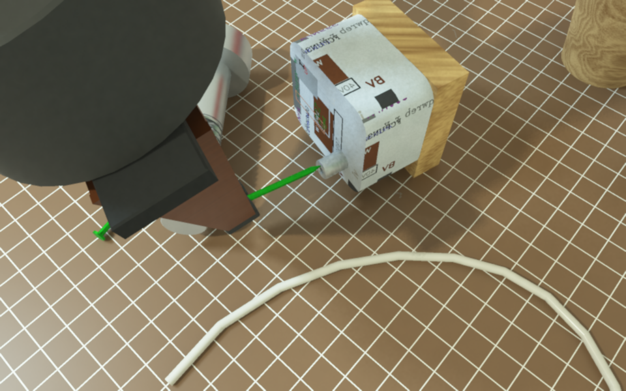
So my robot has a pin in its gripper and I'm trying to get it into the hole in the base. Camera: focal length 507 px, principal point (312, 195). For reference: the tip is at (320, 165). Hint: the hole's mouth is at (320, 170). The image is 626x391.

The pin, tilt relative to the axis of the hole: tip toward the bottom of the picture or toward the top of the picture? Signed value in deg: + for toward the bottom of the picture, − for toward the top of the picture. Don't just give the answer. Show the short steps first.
Tip at (320, 165)
30 mm back along its center line: (257, 194)
If it were straight, that would be at (258, 197)
The difference has a component of 3.7 px toward the top of the picture
At about 2.43 px/mm, that's 3.7 / 2.43 = 1.5 mm
Its back end leans asin(1.5 / 30) = 3° that way, so its tip points toward the bottom of the picture
=> 3
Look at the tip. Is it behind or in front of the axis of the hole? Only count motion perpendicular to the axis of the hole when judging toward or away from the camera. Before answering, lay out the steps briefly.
Tip at (320, 165), hole at (320, 170)
Gap along the axis ≈ 0.2 mm
Pushed straight in, it lands at (321, 165)
Its miss has a component of 2.4 px toward the viewer
Scale that way ≈ 0.7 px/mm
Offset = 2.4 / 0.7 = 3.4 mm
=> in front
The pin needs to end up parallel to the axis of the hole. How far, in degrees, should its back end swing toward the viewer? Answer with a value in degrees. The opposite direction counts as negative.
0
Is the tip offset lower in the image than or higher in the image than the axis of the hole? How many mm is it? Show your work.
Tip at (320, 165), hole at (320, 170)
Gap along the axis ≈ 0.2 mm
Pushed straight in, it lands at (321, 165)
Its miss has a component of 4.1 px toward the top of the picture
Scale that way ≈ 2.32 px/mm
Offset = 4.1 / 2.32 = 1.8 mm
=> higher, 1.8 mm
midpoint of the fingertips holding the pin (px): (236, 210)
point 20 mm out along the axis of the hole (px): (280, 191)
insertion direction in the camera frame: [0.85, -0.45, 0.26]
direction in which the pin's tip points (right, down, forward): [0.87, -0.41, 0.26]
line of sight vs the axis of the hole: 73°
